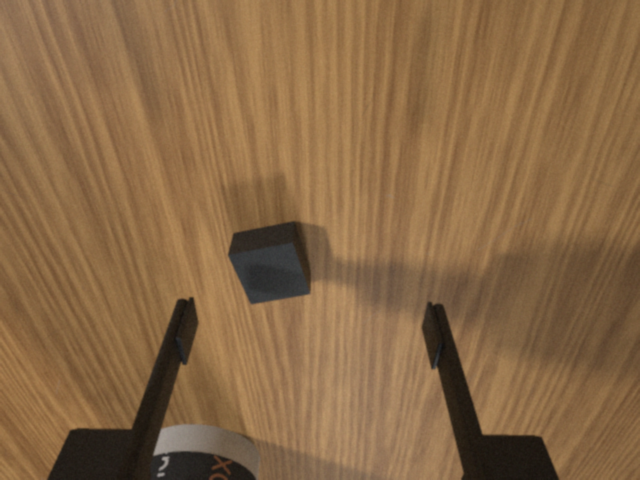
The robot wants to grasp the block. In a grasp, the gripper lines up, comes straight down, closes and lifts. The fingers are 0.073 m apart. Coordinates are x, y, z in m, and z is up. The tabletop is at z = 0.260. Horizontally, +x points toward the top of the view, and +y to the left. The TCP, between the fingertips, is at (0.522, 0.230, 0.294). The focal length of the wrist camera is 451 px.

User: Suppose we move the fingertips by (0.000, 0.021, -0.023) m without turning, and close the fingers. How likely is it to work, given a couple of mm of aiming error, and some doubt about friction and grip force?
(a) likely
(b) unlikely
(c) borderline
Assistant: c
